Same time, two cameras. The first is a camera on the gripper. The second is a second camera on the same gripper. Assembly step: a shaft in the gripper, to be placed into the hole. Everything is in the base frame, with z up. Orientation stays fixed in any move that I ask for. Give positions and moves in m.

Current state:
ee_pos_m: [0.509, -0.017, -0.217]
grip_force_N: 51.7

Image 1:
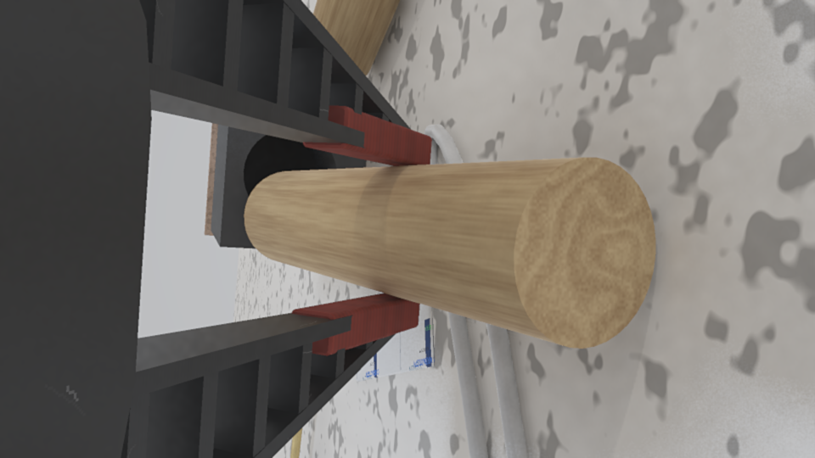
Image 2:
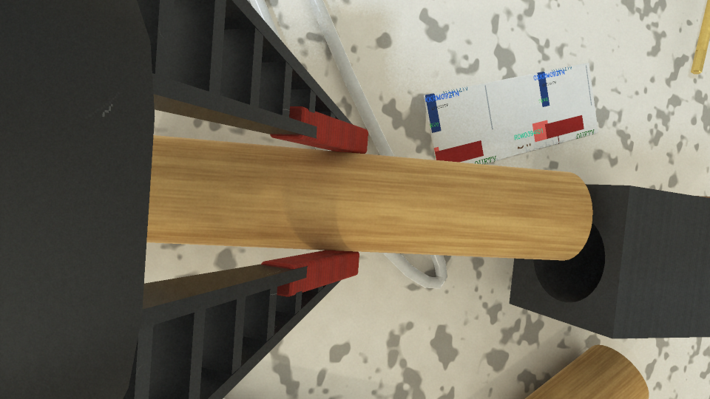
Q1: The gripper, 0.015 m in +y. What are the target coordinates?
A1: [0.509, -0.002, -0.217]
